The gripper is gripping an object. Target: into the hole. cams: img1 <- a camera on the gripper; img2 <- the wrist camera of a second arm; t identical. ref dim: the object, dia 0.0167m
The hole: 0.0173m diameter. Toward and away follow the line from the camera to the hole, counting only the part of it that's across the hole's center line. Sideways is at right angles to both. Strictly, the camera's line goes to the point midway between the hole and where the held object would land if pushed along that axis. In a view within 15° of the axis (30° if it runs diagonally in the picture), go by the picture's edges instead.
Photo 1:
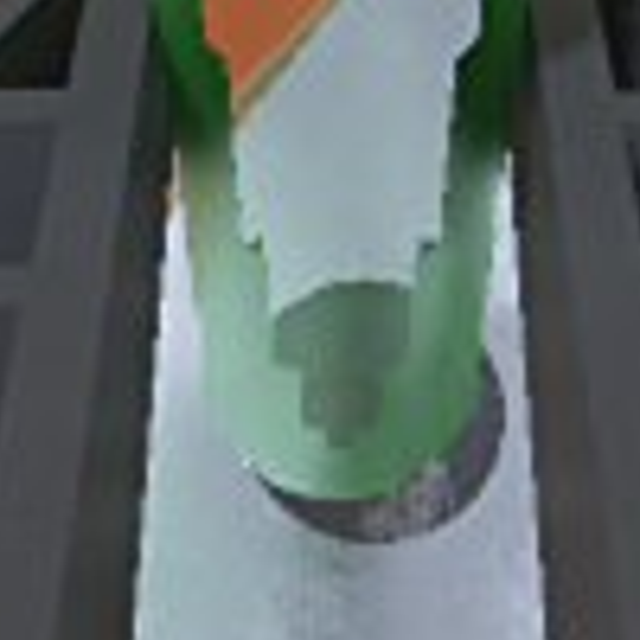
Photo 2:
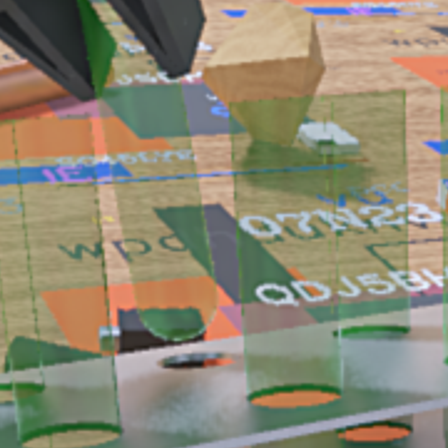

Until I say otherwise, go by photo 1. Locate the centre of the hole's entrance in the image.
[372, 410]
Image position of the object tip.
[340, 395]
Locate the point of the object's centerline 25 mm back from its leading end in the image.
[340, 276]
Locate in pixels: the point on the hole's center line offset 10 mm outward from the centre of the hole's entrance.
[394, 369]
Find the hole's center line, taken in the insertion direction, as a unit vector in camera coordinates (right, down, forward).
[-0.14, 0.39, 0.91]
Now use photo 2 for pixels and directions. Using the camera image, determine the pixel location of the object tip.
[184, 339]
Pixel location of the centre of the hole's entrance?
[197, 360]
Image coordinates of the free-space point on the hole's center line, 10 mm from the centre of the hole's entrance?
[193, 311]
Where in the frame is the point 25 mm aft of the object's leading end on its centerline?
[161, 215]
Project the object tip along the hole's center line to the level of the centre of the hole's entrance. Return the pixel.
[185, 360]
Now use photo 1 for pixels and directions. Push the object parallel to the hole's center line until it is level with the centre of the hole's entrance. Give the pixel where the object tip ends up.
[331, 412]
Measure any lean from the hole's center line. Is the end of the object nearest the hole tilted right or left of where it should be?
right
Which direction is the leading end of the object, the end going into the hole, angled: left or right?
right
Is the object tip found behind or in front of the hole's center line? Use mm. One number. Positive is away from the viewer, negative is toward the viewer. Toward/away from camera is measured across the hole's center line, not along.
-1.4
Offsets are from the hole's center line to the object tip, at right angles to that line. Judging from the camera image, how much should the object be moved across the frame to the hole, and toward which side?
2.2 mm toward the right
